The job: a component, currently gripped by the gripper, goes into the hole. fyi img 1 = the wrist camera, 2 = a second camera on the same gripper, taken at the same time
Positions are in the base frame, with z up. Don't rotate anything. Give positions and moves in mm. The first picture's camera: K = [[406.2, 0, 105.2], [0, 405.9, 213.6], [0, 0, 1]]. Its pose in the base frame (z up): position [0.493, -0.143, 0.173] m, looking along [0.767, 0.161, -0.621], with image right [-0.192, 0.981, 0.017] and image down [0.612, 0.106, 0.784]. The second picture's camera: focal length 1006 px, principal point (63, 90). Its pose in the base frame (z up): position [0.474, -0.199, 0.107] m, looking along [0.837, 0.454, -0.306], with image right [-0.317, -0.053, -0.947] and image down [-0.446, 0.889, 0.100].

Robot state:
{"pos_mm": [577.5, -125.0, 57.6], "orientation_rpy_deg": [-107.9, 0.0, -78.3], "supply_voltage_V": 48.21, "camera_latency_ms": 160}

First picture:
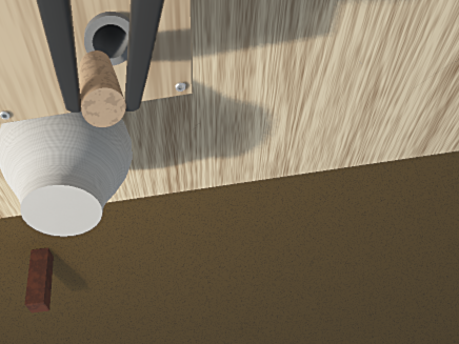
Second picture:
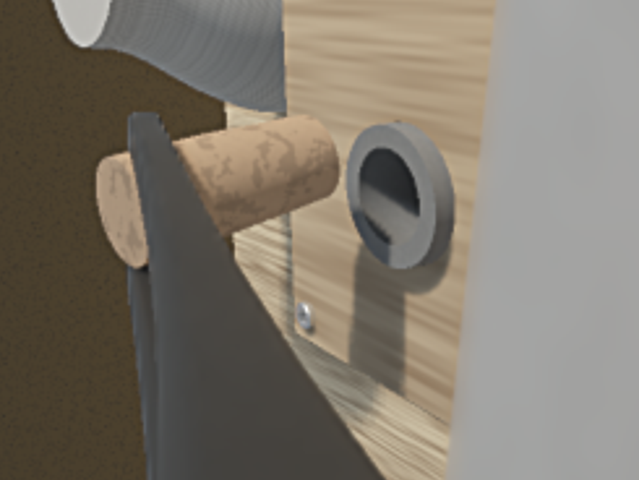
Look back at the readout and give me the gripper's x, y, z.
[577.5, -125.0, 57.6]
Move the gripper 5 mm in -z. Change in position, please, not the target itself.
[0.0, 0.0, -5.0]
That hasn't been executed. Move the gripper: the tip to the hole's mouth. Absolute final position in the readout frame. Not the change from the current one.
[572.3, -120.0, 47.4]
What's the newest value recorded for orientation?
[-107.9, 0.0, -78.3]
